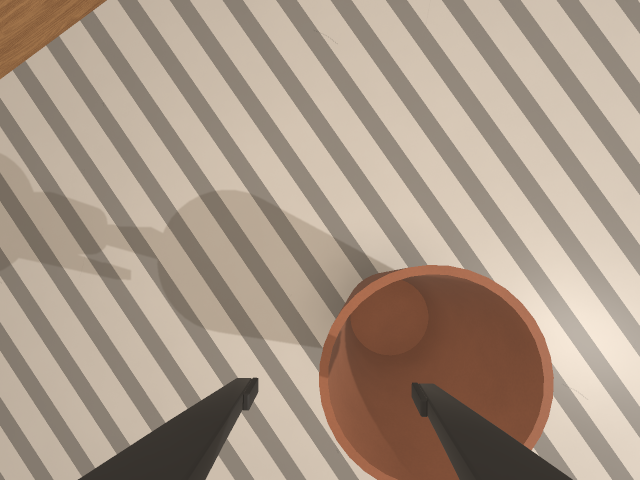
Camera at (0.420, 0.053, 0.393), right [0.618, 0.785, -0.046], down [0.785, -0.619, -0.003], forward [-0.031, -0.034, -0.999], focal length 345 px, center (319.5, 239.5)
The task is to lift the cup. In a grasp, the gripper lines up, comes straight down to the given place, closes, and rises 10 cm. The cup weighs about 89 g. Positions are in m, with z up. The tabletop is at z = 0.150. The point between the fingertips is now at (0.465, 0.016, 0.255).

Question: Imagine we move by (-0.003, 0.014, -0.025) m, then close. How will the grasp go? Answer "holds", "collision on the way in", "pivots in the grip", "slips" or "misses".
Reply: holds

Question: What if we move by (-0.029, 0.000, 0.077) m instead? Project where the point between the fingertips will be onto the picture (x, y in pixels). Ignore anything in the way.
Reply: (231, 438)

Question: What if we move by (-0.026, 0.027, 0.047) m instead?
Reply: (352, 322)

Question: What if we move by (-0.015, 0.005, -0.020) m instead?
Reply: (322, 335)

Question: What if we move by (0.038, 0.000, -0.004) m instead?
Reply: (391, 456)

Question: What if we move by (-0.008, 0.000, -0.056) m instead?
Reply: (326, 334)

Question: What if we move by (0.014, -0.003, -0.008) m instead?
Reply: (348, 409)

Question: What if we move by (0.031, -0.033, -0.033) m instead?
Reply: (320, 450)
